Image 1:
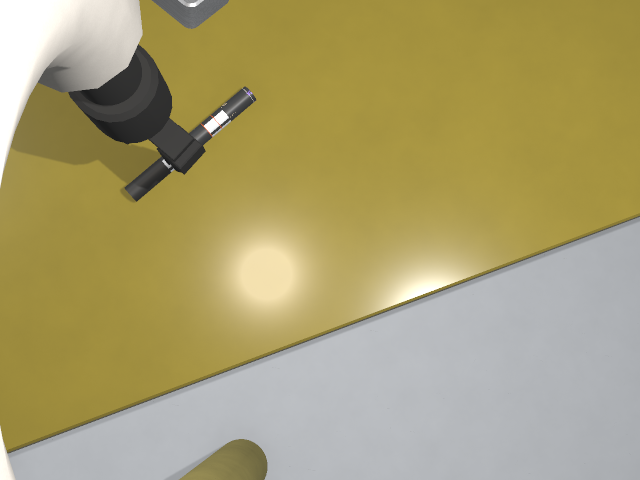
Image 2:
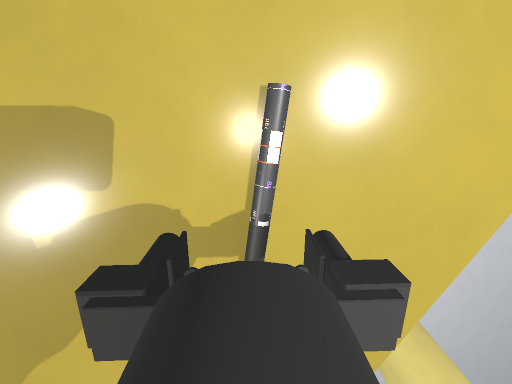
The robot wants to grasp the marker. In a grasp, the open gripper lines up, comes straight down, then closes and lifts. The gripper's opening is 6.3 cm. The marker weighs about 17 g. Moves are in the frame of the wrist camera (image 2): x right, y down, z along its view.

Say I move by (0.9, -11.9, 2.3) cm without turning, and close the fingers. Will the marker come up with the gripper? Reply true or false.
false
